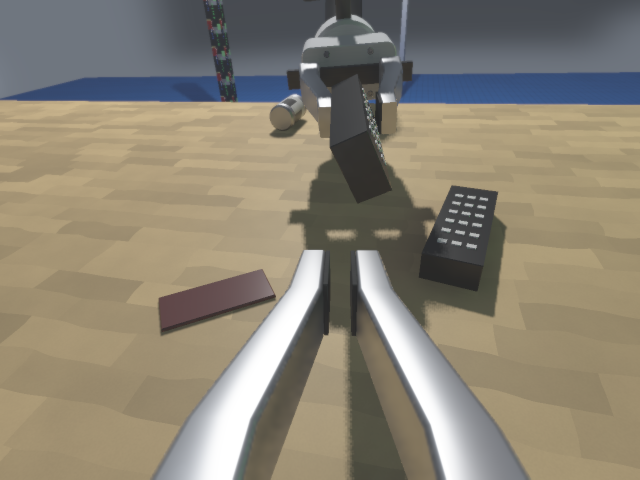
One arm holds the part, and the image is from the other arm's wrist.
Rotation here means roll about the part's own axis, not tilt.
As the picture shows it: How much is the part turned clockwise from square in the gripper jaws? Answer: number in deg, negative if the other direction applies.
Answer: -22
